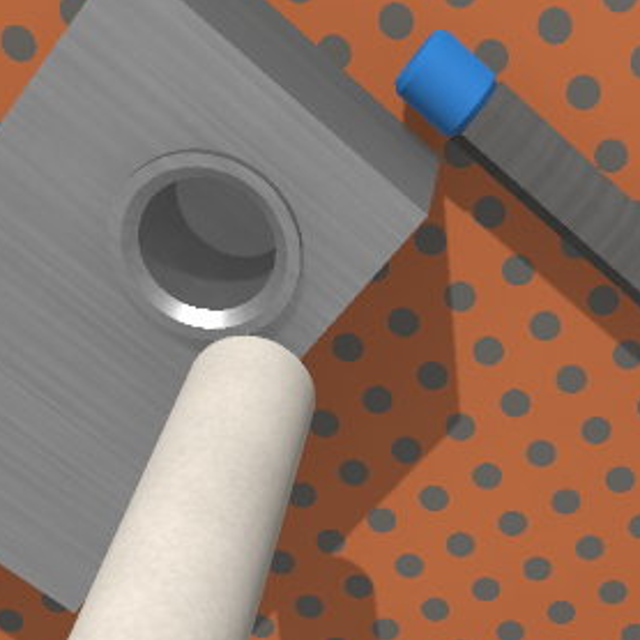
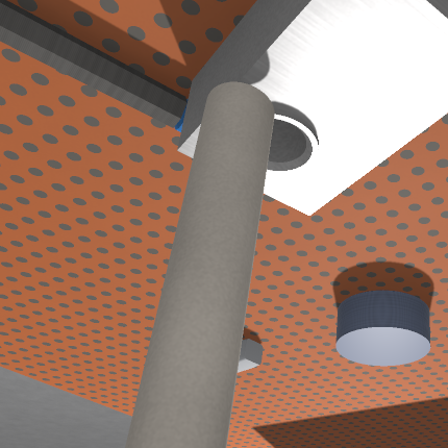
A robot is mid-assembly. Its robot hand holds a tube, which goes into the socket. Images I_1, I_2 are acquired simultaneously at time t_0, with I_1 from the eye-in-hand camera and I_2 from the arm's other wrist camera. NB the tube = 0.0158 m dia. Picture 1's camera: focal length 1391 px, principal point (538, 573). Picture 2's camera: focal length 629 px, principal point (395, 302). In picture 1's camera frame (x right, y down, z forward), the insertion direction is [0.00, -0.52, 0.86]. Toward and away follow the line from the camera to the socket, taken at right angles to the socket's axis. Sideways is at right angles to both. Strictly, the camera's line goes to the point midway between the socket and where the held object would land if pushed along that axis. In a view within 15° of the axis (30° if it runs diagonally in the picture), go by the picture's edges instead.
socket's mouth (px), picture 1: (204, 249)
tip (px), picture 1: (251, 393)
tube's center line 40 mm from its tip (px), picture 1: (183, 580)
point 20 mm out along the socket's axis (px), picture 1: (166, 308)
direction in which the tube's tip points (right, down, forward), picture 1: [0.00, -0.58, 0.81]
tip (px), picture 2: (240, 109)
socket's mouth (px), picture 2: (274, 146)
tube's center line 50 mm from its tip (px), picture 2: (208, 283)
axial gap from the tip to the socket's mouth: 4.1 mm
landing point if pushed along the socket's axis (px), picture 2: (242, 97)
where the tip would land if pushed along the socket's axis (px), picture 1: (257, 380)
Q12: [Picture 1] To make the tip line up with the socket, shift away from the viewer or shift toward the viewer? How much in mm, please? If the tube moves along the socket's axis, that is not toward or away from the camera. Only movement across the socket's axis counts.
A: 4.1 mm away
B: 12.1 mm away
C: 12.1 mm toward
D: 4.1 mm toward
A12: C
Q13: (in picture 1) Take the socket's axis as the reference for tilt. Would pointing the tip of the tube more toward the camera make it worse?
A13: Yes
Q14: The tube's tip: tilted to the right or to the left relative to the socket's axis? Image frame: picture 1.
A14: left
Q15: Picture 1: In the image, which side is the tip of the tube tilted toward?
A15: Left
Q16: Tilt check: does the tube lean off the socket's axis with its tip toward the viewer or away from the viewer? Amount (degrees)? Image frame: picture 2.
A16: away, 4.1°
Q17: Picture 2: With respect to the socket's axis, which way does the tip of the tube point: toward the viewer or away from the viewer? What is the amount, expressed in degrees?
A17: away, 4.1°
